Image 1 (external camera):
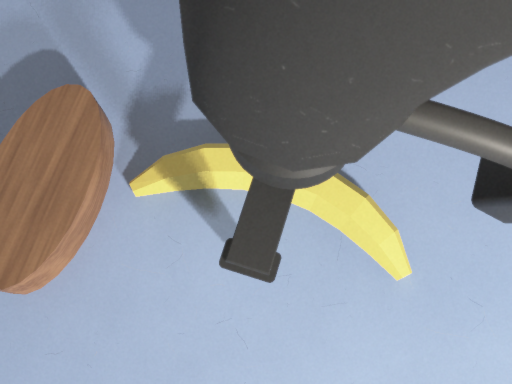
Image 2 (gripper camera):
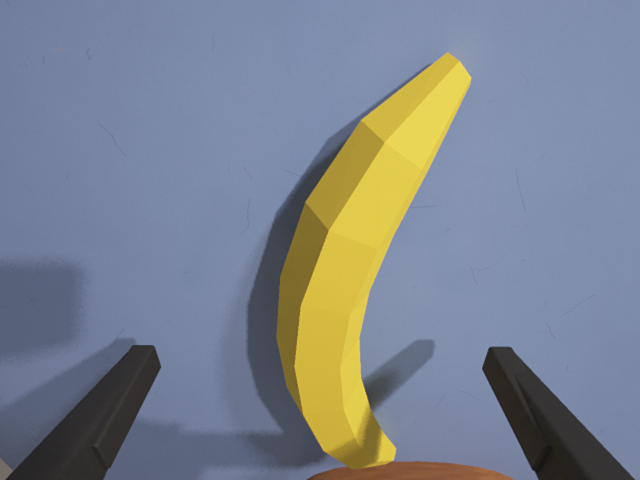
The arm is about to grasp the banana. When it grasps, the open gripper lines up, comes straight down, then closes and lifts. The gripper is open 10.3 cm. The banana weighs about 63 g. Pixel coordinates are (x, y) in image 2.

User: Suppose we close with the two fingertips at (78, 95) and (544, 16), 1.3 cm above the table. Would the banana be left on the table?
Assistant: Yes.
